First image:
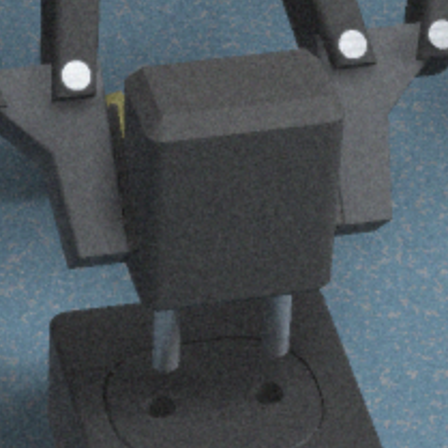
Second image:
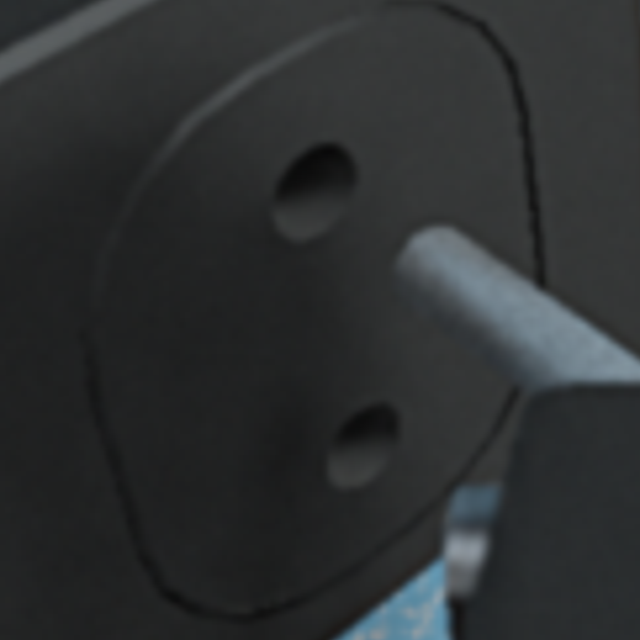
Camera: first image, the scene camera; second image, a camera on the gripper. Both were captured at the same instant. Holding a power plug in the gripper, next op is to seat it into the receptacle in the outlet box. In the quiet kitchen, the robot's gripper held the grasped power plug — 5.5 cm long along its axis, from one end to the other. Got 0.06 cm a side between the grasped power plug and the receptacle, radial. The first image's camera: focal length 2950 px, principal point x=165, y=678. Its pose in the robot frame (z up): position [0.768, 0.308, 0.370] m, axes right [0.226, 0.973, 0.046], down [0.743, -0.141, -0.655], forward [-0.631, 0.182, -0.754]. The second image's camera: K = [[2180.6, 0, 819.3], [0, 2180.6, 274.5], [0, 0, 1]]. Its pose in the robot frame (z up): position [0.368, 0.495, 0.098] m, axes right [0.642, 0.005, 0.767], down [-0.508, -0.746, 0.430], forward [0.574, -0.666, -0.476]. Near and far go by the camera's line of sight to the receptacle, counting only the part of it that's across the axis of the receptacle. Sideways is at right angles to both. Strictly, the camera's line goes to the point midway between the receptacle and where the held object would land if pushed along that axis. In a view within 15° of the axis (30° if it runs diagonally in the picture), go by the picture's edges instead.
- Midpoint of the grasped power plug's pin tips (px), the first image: x=220, y=358
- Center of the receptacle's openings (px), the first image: x=213, y=399
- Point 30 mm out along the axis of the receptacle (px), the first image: x=224, y=265
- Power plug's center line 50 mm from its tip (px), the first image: x=233, y=107
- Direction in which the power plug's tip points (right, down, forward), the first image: [-0.03, 0.70, 0.71]
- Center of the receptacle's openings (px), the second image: x=340, y=325
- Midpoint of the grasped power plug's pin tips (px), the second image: x=443, y=395
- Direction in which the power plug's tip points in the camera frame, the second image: [-0.72, -0.46, 0.51]
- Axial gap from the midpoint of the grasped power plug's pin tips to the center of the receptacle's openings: 8.9 mm
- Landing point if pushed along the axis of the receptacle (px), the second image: x=331, y=321
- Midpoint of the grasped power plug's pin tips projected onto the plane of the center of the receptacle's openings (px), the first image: x=216, y=397
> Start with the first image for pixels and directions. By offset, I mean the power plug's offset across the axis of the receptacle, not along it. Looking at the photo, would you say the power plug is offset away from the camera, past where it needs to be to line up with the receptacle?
Yes
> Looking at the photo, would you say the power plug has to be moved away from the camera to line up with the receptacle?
No
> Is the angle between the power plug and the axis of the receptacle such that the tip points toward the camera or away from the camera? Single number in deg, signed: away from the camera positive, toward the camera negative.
-4
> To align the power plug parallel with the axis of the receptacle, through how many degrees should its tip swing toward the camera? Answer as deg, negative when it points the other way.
-4
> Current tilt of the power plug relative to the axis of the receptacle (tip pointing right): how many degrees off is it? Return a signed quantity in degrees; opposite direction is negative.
1
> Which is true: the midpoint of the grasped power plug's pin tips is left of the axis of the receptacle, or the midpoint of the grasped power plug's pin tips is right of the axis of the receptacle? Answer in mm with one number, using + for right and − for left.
0.5
